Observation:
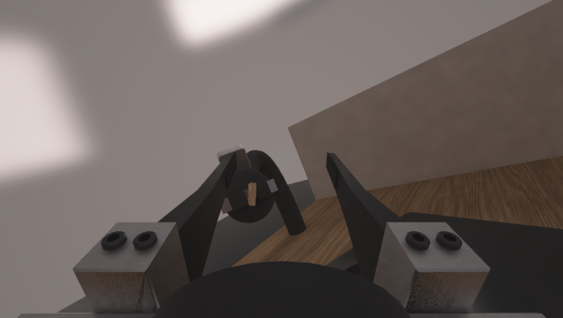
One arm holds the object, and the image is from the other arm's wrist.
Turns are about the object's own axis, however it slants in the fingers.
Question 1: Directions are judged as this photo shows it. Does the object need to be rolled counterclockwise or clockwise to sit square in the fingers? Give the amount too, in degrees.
25° counterclockwise
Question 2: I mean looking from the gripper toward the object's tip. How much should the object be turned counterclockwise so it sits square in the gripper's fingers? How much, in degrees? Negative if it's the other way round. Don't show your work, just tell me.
-25
